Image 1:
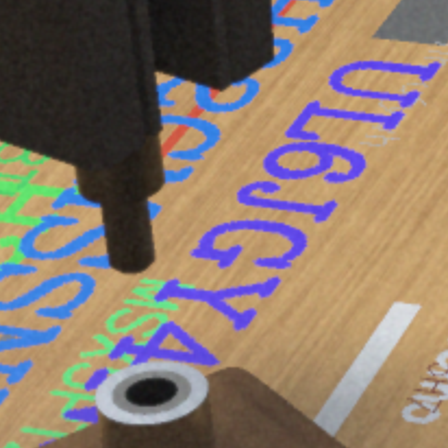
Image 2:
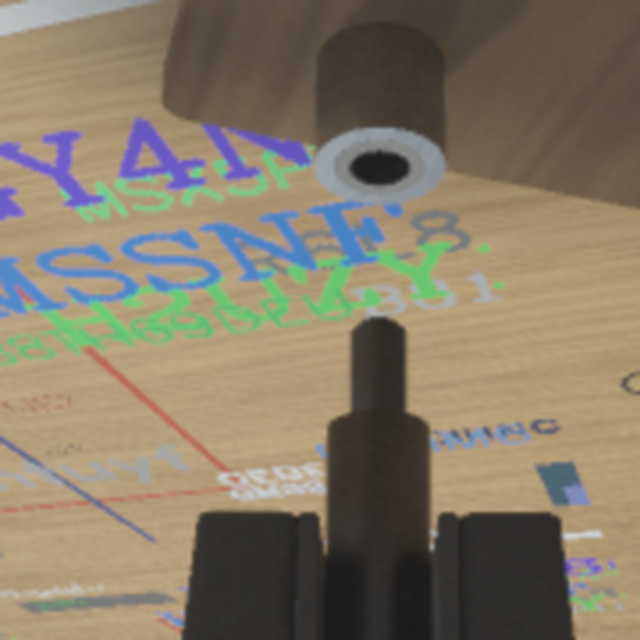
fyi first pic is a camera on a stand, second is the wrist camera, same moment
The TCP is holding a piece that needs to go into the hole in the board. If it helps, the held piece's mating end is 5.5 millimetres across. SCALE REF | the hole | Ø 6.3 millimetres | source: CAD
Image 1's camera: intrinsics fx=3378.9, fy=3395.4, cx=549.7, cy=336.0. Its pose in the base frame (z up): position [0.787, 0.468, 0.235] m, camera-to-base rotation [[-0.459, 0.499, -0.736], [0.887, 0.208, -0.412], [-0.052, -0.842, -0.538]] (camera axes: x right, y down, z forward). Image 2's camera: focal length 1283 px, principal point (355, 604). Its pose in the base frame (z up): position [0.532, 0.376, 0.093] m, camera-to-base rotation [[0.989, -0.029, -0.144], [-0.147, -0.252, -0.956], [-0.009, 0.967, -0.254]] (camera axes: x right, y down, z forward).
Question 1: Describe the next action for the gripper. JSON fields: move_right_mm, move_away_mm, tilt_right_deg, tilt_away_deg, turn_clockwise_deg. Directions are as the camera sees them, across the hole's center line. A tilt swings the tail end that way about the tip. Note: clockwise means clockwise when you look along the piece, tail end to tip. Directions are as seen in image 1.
{"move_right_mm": 0.1, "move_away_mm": -0.1, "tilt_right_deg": 0, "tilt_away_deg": 0, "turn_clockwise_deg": 0}
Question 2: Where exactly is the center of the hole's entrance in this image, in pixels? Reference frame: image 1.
(151, 392)
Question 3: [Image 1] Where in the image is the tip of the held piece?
(133, 265)
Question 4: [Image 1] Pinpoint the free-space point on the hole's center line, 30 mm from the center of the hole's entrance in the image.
(121, 171)
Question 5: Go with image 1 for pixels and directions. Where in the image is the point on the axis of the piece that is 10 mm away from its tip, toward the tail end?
(122, 190)
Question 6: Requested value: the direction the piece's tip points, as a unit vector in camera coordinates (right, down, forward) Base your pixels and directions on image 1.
[0.05, 0.84, 0.54]
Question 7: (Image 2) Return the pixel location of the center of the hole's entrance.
(379, 168)
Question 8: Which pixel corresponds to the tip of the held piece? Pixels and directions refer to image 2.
(378, 325)
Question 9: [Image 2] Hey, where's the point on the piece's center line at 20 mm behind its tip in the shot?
(378, 518)
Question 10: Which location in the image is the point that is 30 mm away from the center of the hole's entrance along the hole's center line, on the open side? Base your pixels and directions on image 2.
(378, 444)
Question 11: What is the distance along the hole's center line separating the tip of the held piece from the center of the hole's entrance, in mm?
17 mm
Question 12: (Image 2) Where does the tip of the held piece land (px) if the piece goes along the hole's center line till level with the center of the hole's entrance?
(379, 169)
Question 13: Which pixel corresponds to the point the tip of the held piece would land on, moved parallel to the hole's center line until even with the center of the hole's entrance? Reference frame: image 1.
(150, 391)
